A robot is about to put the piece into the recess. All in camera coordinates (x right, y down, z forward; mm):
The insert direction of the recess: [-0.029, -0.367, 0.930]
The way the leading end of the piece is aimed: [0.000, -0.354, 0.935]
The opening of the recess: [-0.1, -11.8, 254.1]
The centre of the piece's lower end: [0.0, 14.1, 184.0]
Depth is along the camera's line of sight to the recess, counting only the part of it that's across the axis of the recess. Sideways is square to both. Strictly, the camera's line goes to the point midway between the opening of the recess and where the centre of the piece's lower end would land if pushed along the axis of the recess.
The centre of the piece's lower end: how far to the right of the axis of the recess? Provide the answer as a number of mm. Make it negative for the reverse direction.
-2.0

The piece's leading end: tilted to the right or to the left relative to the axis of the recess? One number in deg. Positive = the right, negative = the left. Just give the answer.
+2

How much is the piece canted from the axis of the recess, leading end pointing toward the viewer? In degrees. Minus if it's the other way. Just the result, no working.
-1

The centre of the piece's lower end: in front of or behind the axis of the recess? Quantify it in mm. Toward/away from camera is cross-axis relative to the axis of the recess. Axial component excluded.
1.8 mm in front
